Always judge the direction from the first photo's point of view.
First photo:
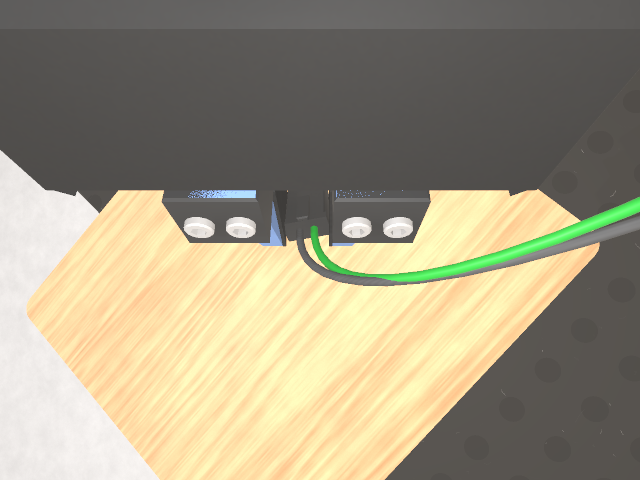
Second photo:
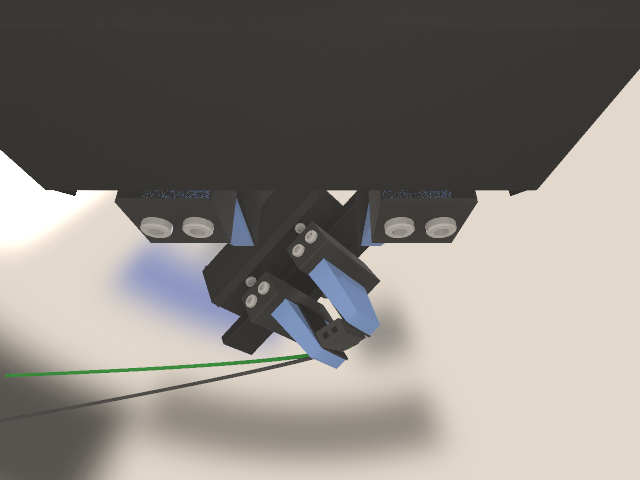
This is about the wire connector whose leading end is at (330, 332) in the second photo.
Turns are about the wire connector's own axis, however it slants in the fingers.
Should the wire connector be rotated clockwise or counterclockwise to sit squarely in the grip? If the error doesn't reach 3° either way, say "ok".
Clockwise
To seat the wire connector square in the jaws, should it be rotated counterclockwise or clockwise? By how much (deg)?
Clockwise, 14°
